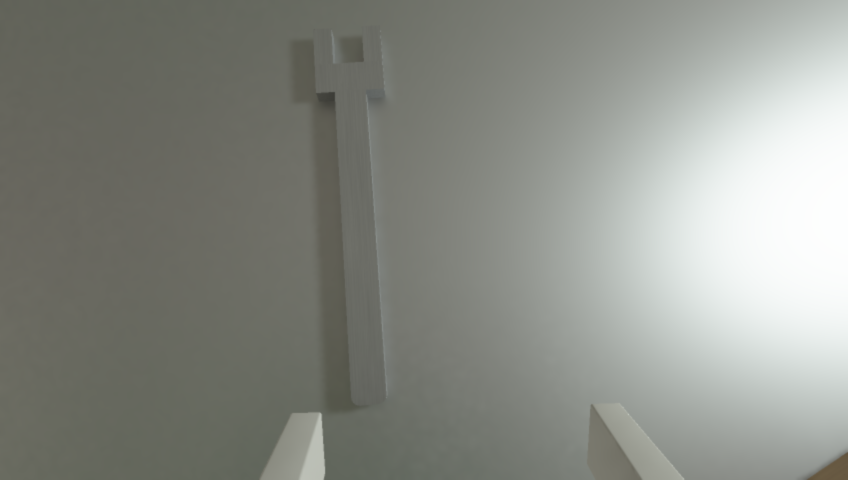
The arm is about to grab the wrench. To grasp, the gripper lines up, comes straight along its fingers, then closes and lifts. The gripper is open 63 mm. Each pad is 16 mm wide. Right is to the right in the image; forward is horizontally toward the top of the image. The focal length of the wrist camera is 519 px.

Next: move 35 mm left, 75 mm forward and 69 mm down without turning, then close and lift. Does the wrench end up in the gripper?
Yes.
